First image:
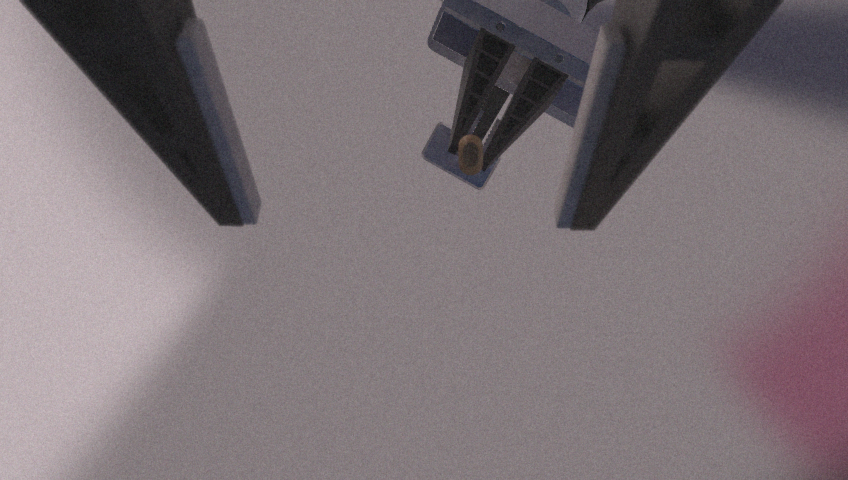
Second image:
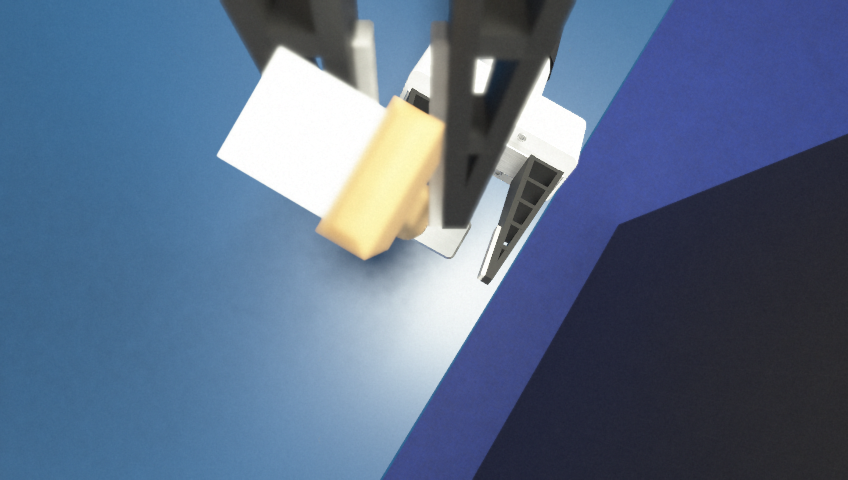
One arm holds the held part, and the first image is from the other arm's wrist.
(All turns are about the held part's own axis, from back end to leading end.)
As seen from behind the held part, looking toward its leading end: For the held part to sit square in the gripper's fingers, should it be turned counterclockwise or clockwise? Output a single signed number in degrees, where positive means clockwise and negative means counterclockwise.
-29.7
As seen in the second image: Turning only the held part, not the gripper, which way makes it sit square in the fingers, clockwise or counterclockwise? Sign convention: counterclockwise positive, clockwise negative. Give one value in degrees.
29.7
